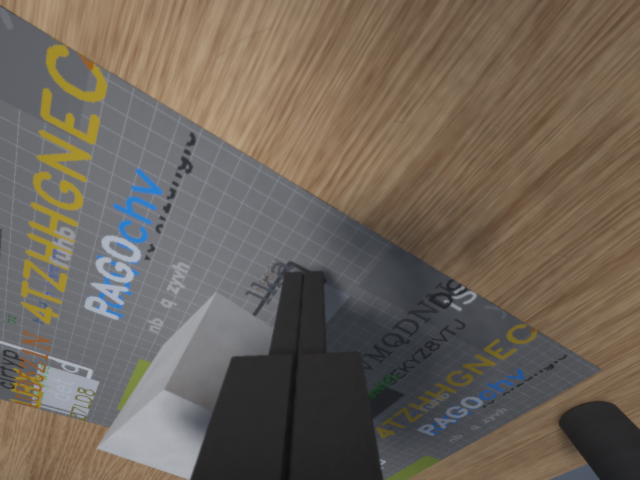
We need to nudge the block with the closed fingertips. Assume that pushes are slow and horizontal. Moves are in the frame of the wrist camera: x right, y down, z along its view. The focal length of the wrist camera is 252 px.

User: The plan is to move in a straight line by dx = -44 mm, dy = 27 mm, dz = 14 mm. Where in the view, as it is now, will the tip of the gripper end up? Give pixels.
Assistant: [229, 328]

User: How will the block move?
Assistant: It slides, and turns counterclockwise by about 25° (seen from above).

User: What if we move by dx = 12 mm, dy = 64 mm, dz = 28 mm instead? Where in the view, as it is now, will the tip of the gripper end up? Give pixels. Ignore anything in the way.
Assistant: [326, 379]

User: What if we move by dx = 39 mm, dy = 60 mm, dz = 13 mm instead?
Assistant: [374, 388]
